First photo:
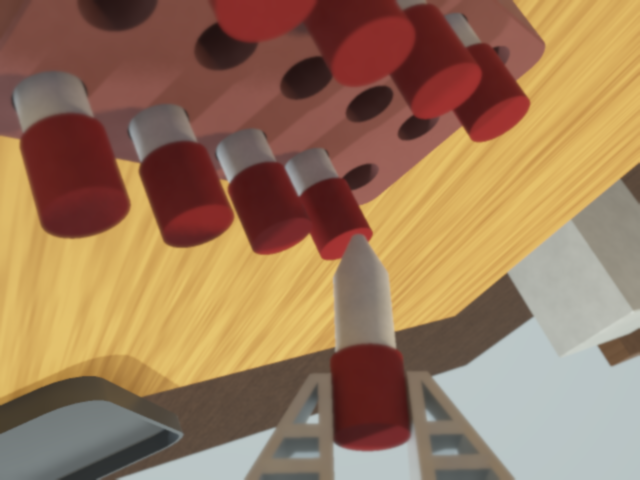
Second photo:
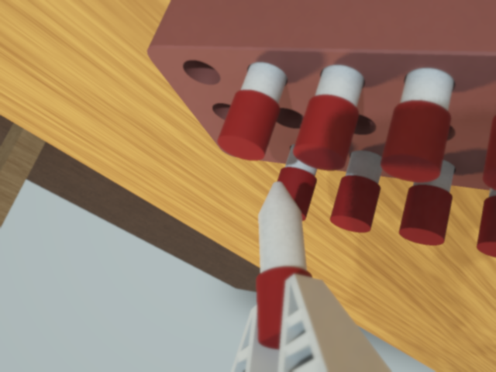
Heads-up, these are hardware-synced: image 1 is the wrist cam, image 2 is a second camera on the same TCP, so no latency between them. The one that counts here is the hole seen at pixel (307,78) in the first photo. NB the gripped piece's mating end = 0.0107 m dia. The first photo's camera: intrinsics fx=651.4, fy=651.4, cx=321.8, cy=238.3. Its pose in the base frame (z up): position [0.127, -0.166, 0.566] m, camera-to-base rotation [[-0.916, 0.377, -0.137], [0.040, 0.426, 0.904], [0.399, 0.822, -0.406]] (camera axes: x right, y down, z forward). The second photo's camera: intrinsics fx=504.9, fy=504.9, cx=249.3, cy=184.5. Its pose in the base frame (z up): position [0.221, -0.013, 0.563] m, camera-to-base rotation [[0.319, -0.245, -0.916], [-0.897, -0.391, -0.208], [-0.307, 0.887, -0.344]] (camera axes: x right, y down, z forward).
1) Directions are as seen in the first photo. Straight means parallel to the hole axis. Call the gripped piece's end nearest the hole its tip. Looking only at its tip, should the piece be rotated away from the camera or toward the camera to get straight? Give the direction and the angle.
Toward the camera, 17°
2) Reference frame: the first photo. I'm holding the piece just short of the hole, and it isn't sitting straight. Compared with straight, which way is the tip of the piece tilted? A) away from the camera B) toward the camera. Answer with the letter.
A
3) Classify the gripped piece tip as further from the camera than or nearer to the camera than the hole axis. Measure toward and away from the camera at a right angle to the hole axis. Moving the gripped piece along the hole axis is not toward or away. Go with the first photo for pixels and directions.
Further
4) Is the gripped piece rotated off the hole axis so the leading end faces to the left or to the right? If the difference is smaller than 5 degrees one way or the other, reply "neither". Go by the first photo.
Right
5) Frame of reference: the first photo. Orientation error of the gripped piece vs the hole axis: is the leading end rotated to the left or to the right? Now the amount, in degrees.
18 degrees right
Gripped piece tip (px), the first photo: (358, 238)
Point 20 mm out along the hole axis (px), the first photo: (350, 157)
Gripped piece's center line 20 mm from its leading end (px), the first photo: (363, 325)
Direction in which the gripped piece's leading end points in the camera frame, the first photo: [-0.02, -0.80, 0.60]
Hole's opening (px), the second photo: (356, 124)
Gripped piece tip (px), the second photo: (277, 184)
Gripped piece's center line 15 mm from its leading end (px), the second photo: (281, 234)
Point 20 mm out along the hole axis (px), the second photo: (339, 185)
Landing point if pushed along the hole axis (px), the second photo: (306, 96)
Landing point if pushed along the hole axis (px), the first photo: (304, 133)
